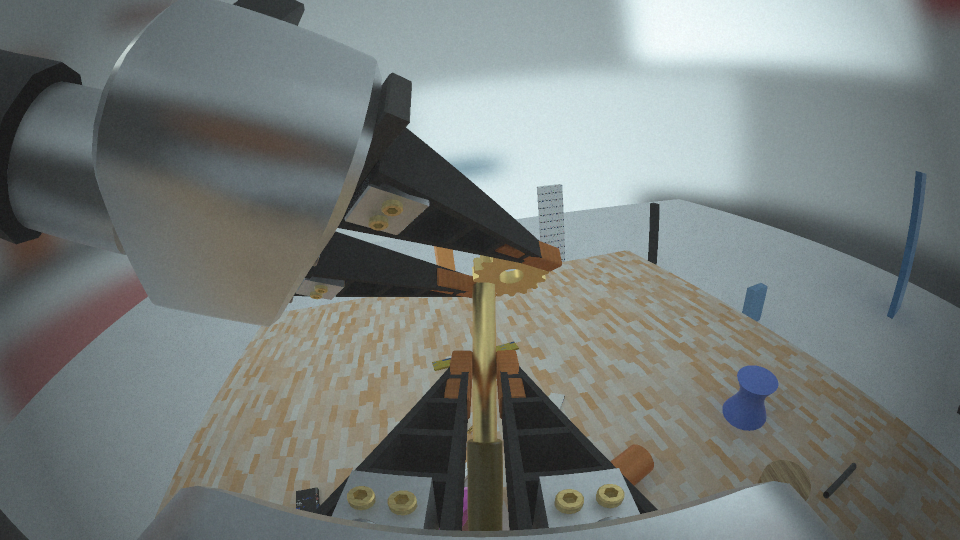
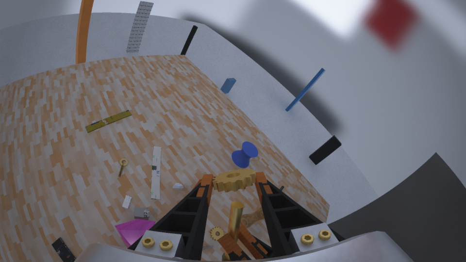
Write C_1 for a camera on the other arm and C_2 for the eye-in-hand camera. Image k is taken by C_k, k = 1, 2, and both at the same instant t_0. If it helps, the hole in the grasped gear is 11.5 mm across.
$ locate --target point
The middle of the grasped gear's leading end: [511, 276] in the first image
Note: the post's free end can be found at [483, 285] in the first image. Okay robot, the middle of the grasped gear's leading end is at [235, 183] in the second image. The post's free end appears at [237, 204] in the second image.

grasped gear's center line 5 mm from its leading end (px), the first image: [510, 267]
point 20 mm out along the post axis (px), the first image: [483, 240]
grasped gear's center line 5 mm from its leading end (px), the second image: [233, 177]
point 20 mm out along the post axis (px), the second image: [240, 180]
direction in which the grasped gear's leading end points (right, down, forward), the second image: [0.19, 0.98, 0.02]
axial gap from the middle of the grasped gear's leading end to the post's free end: 8 mm
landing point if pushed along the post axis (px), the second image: [234, 191]
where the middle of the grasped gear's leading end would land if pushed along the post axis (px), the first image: [511, 293]

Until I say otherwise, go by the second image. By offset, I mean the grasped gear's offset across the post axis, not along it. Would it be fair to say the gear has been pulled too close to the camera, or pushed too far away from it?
pushed

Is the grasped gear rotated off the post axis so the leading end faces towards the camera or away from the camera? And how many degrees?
8° towards

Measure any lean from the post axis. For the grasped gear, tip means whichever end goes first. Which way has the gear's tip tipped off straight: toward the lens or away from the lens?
Toward the lens, by 8°.

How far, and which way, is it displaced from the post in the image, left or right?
4 mm left

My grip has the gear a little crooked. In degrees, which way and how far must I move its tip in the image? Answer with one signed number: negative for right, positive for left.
17°

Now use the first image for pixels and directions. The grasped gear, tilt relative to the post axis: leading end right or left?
right

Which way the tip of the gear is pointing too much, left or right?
It points too much to the right.
